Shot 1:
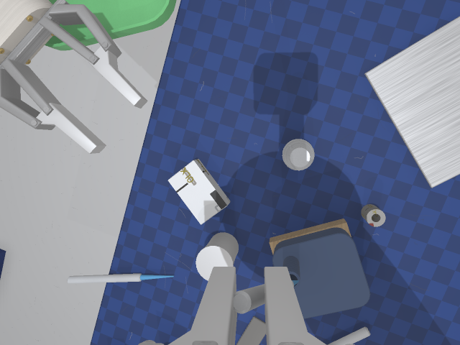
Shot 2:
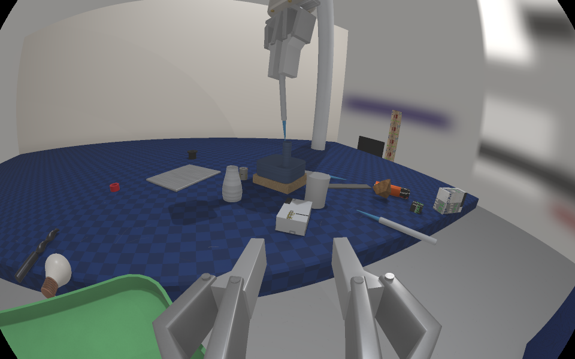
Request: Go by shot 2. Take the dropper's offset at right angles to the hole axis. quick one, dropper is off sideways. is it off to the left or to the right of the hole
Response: to the left

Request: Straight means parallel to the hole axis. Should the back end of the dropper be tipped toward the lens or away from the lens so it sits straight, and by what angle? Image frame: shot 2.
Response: Away from the lens, 19°

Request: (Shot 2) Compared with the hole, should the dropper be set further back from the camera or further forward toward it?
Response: Further forward

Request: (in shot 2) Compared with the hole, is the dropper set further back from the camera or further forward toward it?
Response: Further back

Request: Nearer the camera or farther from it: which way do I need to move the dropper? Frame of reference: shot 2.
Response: Nearer the camera.

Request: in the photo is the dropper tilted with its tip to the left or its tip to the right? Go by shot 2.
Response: right

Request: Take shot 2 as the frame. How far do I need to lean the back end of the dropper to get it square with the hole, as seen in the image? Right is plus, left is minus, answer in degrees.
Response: 5°

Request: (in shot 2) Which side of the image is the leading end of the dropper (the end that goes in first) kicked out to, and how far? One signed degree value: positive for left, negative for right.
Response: -5°
